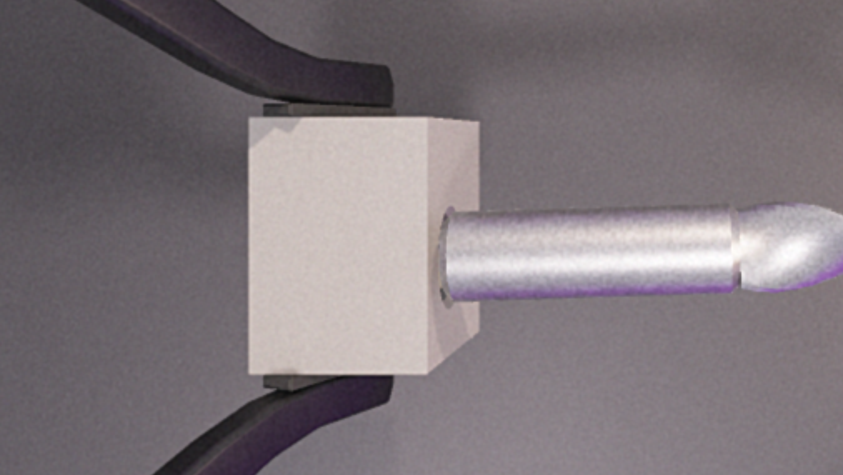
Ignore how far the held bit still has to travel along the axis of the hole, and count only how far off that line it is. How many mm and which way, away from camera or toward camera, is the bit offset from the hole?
10.7 mm toward the camera.
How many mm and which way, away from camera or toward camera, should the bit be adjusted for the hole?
10.7 mm away from the camera.
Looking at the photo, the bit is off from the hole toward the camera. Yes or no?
Yes
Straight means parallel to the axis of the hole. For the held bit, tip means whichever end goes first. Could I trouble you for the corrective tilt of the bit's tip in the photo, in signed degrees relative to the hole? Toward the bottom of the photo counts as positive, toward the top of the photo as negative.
-2°
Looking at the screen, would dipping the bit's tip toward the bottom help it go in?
No
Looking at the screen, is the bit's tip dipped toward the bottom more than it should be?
Yes
